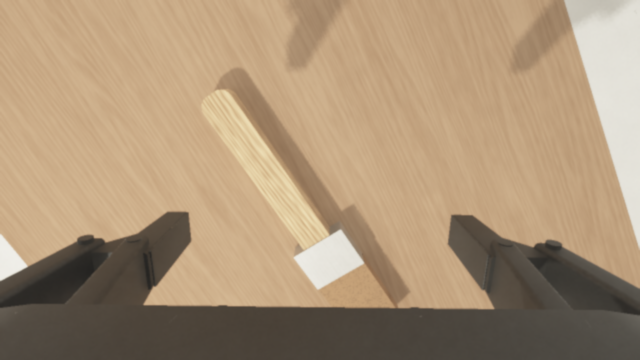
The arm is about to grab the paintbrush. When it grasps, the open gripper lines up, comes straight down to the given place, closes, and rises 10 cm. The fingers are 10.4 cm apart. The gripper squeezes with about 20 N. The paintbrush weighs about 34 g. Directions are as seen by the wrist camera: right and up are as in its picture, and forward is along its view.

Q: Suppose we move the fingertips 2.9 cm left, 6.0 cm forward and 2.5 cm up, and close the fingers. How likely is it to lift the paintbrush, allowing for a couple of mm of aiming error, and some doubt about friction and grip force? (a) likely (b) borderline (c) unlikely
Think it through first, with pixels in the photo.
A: Open fingertips: [178, 169] and [361, 171]
Their height above the table: 0.7 cm
Way in: clear.
The fingers overlap it by 0.5 cm from their tips.
Width at the pads: 2.8 cm
Once gripped, the pads press on it head-on.
Weight: about 34 g
Center of mass: [313, 233], 4.8 cm horizontally from the middle of where it's gripped
The pads can hold that.
Answer: a

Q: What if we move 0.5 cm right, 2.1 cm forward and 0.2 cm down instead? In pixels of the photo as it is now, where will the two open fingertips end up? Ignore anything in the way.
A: [218, 224] and [443, 226]

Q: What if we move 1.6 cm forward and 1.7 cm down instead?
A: [203, 260] and [436, 263]
